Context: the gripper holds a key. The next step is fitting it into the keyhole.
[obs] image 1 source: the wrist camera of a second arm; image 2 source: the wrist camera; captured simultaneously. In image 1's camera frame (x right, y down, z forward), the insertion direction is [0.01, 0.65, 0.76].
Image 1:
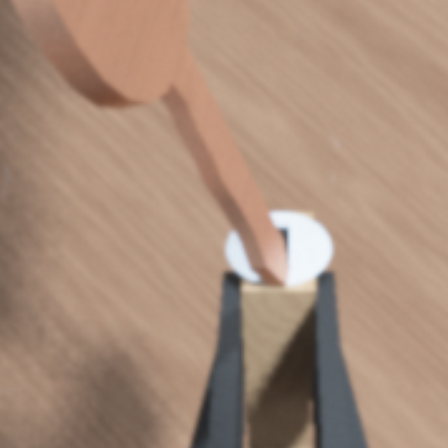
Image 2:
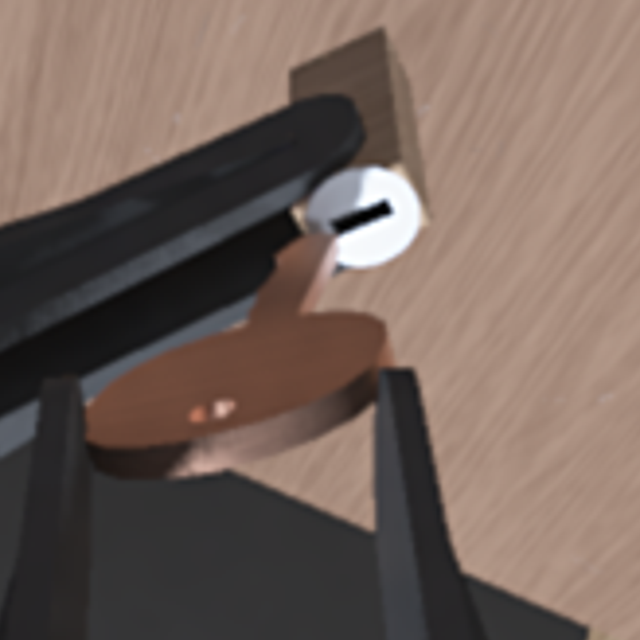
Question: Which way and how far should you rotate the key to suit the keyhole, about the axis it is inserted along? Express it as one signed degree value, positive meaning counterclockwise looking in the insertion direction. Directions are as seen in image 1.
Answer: +8°
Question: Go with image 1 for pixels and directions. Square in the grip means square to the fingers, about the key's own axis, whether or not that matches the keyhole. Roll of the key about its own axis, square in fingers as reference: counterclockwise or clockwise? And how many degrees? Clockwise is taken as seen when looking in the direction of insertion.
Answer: counterclockwise, 15 deg
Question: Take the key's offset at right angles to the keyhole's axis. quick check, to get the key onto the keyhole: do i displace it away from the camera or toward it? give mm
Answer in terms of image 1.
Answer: away from the camera, 6 mm
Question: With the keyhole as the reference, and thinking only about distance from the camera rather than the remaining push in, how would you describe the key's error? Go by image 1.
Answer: Closer to the camera than the target
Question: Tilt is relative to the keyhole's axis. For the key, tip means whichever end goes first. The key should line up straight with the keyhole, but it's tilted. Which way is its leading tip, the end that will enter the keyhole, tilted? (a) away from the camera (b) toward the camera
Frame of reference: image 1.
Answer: a
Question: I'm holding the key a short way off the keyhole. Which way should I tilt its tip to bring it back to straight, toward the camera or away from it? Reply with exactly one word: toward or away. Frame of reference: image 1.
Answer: toward
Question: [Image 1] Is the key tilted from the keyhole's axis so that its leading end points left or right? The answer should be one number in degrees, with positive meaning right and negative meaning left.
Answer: +19
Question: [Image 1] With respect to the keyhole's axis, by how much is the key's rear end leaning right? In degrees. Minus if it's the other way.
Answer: -19
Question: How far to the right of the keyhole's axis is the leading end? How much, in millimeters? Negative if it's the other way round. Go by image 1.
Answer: 0
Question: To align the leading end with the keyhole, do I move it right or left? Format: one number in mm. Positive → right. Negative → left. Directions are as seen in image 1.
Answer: 0
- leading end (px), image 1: (280,280)
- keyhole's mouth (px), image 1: (278,247)
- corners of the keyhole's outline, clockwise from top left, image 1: (267,227), (289,227), (290,269), (267,269)
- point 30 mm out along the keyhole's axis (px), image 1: (278,25)
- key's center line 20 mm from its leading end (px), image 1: (215,156)
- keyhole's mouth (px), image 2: (362,217)
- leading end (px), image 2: (315,242)
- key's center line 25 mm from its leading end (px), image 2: (277,312)
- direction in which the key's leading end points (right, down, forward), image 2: [0.23, -0.43, 0.87]
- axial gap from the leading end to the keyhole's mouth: 1 mm
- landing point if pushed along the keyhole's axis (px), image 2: (315,239)
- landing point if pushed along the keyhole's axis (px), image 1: (280,283)
